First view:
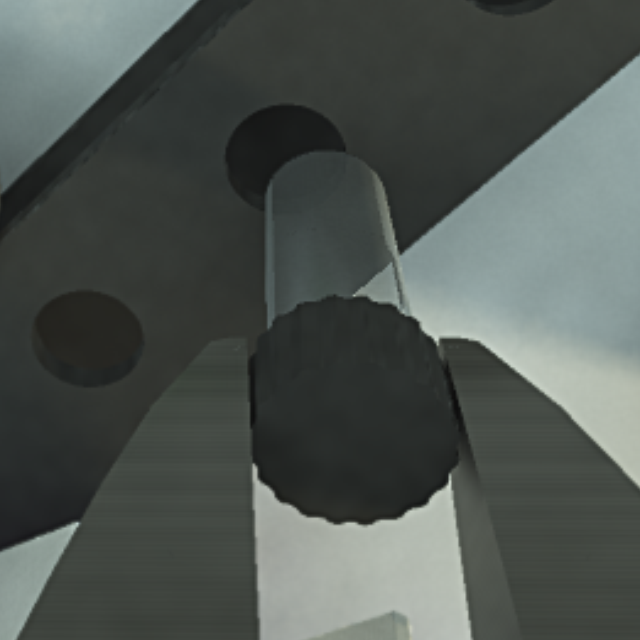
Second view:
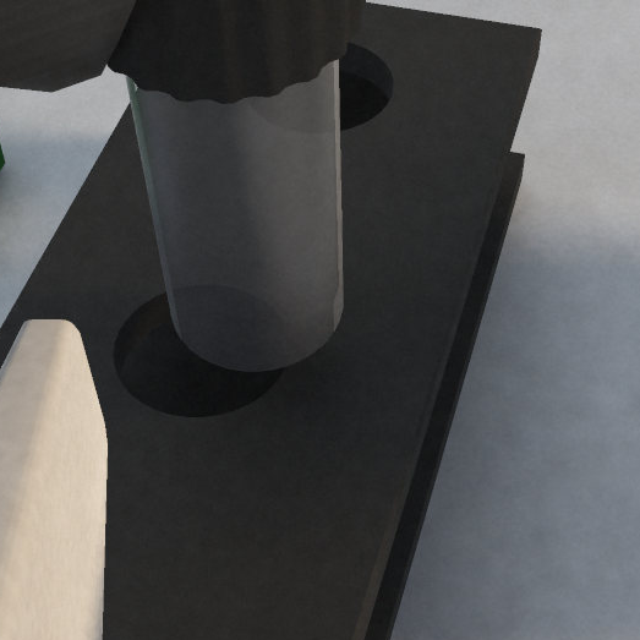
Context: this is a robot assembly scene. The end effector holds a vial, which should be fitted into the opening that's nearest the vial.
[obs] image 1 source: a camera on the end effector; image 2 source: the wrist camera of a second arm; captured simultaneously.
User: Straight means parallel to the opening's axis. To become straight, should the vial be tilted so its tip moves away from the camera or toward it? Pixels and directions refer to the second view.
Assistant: It should be tilted so its tip moves toward the camera.
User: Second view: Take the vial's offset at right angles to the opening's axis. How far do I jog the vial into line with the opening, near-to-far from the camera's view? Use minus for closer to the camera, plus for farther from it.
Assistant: +0.9 mm
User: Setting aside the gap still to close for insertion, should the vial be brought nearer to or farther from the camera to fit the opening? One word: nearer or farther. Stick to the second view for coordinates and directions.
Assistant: farther
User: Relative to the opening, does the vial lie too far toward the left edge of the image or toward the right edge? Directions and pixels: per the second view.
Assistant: It lies too far toward the right edge.
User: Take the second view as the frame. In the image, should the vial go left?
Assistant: Yes
